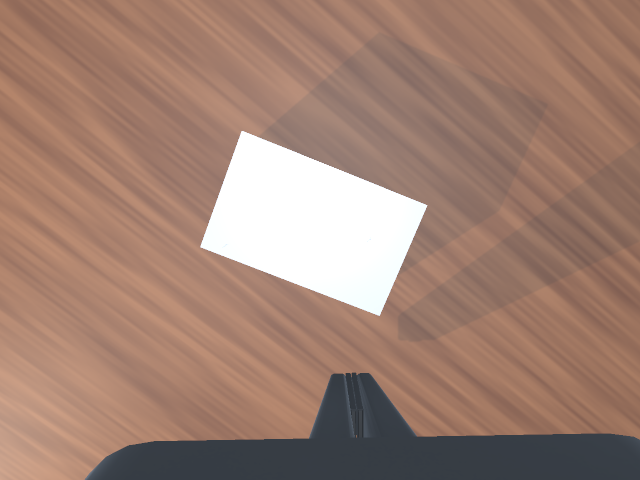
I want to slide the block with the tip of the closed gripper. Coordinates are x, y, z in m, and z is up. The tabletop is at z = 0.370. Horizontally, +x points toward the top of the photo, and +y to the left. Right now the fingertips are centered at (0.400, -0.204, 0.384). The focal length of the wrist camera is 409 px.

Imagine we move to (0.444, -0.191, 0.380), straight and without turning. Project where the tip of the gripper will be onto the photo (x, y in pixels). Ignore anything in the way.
(314, 262)

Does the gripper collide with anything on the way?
Yes.
